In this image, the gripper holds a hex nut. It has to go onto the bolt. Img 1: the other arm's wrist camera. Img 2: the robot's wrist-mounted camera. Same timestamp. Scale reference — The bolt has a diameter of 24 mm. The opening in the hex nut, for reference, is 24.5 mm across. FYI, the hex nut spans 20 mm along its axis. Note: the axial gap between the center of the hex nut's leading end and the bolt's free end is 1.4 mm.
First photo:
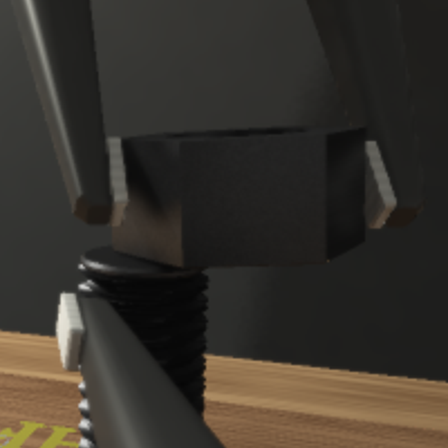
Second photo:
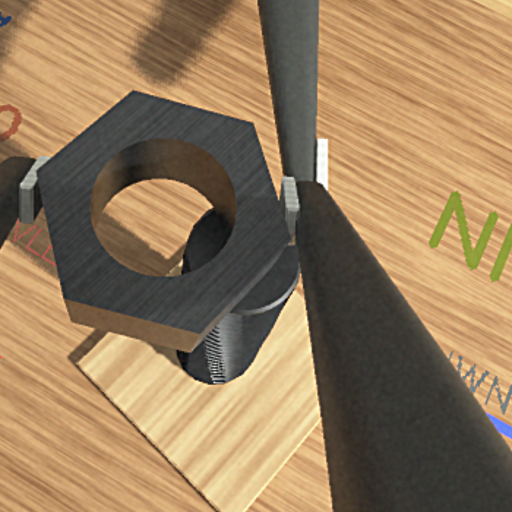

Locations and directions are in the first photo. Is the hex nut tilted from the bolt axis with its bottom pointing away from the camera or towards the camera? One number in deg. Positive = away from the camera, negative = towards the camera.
-2
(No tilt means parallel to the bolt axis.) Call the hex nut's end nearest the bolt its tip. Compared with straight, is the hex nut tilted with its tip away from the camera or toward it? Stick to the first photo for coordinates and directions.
It's tilted with its tip toward the camera.
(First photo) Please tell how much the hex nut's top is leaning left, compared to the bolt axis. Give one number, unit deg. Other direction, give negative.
3
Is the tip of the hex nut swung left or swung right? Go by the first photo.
It's swung right.
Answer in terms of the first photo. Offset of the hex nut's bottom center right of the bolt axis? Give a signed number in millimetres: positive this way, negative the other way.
16.4
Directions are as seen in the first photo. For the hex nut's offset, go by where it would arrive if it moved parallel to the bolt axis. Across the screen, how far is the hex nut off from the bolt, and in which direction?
16.4 mm to the right
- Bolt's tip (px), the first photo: x=143, y=255
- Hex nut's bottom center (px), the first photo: x=236, y=247
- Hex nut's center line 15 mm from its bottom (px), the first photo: x=235, y=163
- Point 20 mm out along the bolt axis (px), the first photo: x=145, y=144
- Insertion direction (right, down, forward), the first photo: [0.01, 0.98, 0.20]
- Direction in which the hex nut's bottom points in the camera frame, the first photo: [0.06, 0.99, 0.16]
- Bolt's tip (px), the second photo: x=244, y=254
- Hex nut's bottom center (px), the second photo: x=159, y=238
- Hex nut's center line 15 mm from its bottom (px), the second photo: x=163, y=214
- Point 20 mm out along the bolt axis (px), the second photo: x=256, y=218
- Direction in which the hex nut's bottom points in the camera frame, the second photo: [-0.15, 0.40, 0.91]
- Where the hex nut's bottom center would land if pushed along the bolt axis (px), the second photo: x=159, y=241
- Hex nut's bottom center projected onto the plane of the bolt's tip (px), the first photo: x=236, y=254
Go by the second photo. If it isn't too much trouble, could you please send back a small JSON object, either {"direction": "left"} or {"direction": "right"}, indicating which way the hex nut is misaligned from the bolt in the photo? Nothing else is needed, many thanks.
{"direction": "left"}
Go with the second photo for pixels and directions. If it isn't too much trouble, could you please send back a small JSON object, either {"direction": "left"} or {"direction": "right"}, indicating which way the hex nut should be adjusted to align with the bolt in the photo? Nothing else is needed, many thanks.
{"direction": "right"}
